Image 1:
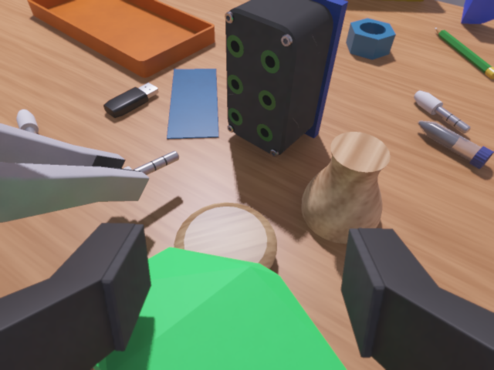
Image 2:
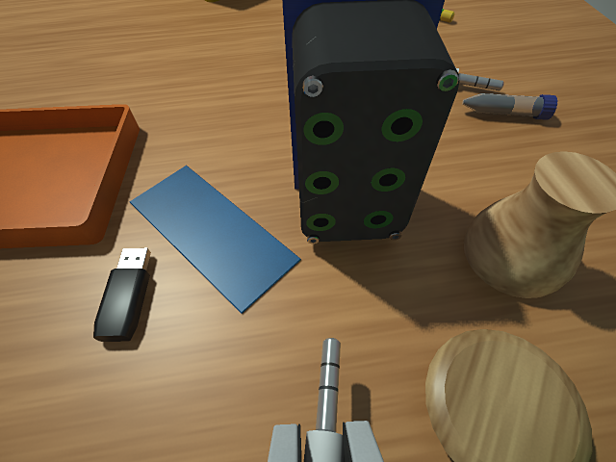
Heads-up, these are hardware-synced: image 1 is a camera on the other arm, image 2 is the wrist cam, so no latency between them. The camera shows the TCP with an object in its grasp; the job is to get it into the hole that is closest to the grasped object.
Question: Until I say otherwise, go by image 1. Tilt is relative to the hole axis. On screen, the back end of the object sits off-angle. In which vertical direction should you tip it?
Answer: Down

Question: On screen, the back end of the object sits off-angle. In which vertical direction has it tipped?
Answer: Up

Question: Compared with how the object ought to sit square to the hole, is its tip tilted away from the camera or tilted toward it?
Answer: Toward it

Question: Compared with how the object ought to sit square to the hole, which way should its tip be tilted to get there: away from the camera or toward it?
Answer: Away from the camera

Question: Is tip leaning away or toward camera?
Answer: toward

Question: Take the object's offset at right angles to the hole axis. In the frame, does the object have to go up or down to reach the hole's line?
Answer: It has to go down in the frame.

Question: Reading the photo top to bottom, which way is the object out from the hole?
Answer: Toward the top

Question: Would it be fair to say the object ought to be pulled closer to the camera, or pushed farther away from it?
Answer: pushed

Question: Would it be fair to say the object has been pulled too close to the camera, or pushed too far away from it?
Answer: pulled
